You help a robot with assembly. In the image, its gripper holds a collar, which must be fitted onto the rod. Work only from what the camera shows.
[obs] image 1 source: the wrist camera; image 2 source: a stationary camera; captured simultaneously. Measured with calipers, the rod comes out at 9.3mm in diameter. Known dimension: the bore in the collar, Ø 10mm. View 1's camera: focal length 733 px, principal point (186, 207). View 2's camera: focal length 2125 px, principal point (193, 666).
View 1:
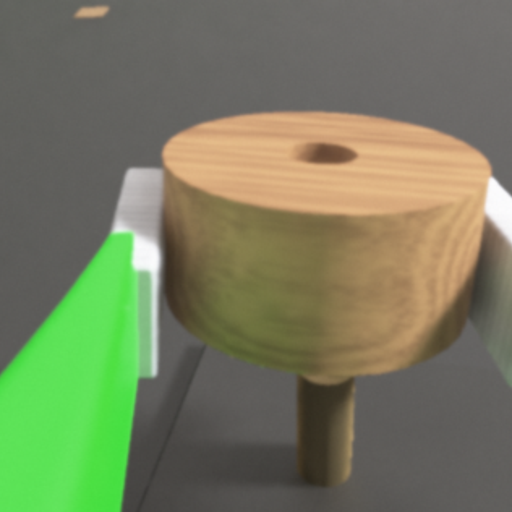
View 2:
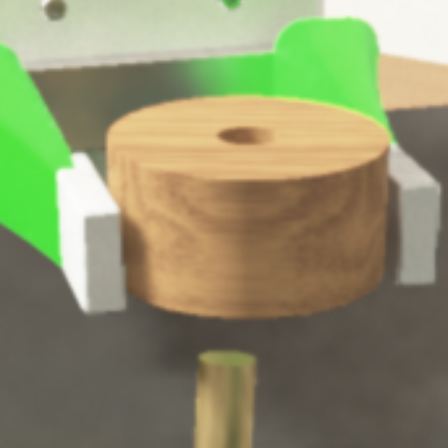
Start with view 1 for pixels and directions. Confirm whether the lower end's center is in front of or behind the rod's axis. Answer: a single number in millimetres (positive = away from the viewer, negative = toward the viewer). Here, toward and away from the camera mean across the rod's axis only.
-0.5
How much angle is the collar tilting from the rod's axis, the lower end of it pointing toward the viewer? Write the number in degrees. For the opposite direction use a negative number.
8
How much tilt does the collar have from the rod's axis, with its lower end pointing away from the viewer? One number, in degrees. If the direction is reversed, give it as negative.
-8
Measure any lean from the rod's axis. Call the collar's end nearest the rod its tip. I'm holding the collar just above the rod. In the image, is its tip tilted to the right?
No
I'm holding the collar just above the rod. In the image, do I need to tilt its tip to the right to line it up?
Yes
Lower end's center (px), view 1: (311, 291)
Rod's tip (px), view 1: (325, 363)
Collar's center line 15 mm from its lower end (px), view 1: (318, 197)
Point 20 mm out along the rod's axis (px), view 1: (328, 258)
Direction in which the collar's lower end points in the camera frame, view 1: [0.00, 0.93, 0.38]
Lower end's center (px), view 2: (246, 269)
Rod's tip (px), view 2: (227, 358)
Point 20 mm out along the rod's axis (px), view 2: (234, 235)
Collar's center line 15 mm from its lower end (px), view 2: (247, 177)
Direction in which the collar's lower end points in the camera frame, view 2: [0.00, 0.86, 0.51]
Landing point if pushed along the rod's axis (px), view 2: (241, 358)
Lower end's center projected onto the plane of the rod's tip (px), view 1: (310, 365)
